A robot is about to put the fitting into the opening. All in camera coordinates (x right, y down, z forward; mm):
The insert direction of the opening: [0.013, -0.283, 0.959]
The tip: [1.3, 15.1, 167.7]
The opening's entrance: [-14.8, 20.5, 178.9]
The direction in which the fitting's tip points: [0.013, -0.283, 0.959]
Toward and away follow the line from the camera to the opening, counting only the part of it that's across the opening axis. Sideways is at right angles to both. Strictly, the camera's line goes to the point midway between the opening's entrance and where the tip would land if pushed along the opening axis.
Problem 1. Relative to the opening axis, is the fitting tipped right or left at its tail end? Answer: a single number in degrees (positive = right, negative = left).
0.0
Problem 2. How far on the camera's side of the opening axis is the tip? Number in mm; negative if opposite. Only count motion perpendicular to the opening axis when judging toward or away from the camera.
10.4
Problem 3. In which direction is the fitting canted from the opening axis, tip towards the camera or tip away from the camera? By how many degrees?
0.0 degrees
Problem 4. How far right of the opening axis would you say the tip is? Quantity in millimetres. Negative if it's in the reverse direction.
15.0
